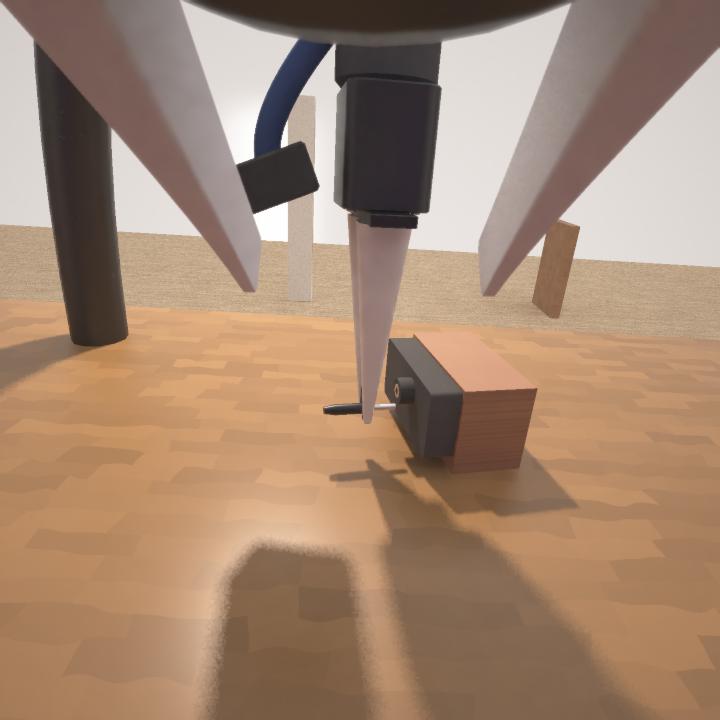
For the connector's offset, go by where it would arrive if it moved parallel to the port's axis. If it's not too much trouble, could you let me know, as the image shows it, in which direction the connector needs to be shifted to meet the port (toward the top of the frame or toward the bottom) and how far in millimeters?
Toward the top of the frame, 10.0 mm
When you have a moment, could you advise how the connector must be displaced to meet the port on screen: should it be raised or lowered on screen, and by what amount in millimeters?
Raised, 10.0 mm
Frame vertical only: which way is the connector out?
Toward the bottom
